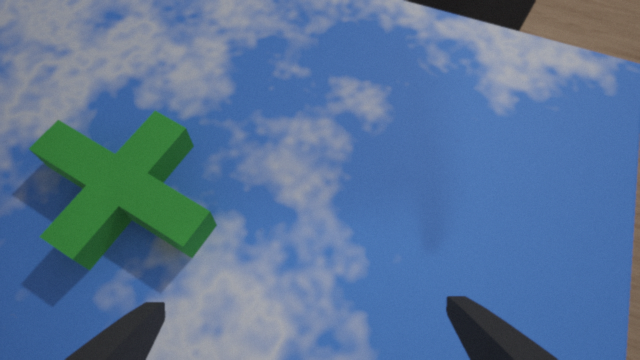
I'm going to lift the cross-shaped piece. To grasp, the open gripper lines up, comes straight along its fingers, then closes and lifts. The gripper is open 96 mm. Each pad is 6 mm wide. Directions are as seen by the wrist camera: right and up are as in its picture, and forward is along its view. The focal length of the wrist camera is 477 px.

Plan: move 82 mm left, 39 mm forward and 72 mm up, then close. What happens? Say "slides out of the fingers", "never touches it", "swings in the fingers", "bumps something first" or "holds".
never touches it

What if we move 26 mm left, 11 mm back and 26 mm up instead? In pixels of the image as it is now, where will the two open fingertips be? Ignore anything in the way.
(71, 236) and (373, 232)

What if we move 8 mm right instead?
(189, 309) and (470, 304)
